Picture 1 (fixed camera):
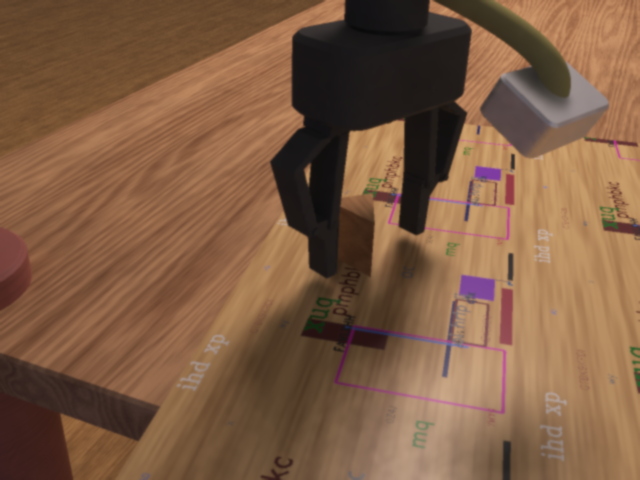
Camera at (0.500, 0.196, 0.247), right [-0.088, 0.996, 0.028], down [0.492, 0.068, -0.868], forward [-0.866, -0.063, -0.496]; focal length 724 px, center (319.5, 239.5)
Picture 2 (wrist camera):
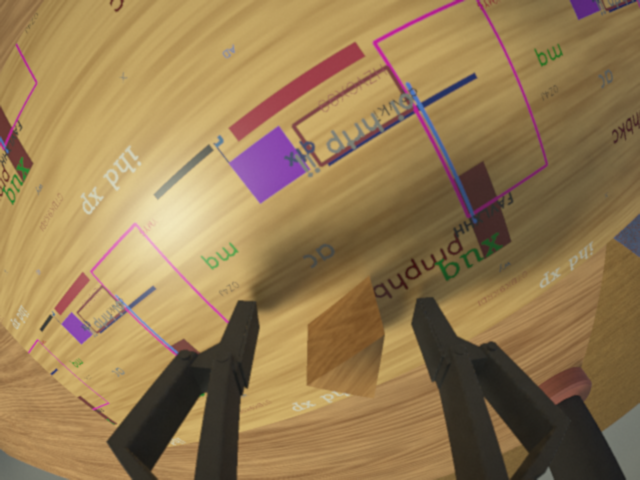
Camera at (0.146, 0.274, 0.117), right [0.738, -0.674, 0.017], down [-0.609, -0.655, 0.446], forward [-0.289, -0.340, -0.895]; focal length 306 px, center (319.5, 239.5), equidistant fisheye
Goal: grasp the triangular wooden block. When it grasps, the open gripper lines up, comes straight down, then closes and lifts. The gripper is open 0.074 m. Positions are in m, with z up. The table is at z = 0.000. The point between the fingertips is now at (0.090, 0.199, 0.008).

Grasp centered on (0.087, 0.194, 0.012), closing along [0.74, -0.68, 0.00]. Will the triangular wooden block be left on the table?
No
